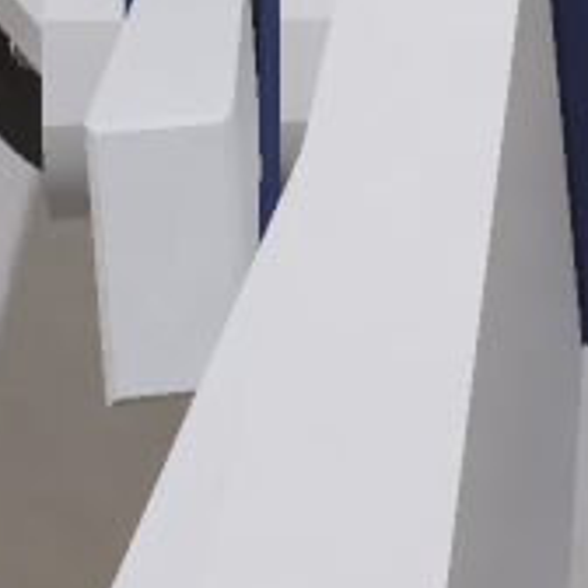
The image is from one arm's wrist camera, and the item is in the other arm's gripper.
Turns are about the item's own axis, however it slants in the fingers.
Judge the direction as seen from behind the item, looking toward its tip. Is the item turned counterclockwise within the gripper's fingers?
No

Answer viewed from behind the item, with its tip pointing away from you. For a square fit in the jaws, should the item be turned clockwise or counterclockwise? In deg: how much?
5° counterclockwise
